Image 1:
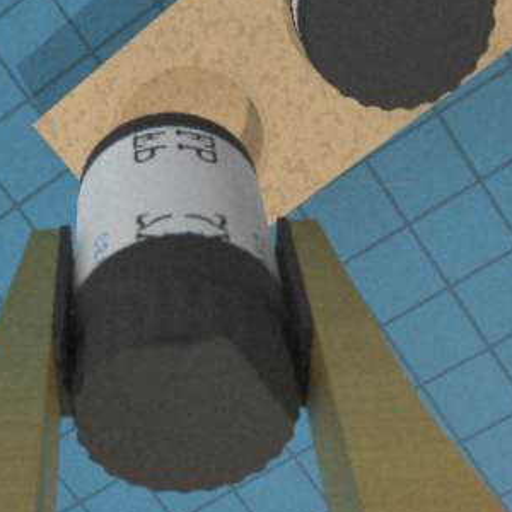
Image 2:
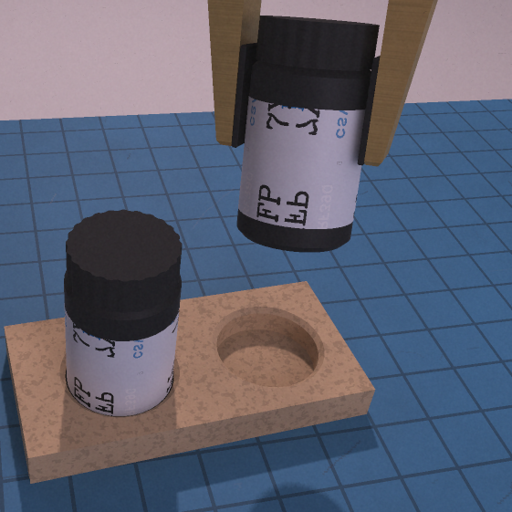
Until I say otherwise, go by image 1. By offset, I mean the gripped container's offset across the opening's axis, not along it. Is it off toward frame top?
Yes
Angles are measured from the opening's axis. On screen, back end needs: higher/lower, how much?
Higher, 18°
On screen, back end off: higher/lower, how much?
Lower, 18°
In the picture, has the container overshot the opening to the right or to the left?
It has overshot to the left.
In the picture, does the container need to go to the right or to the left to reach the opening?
It needs to go to the right.
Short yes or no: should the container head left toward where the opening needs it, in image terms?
No
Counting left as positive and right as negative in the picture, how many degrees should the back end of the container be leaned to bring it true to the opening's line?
8°
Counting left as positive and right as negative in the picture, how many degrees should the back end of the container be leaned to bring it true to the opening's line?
8°
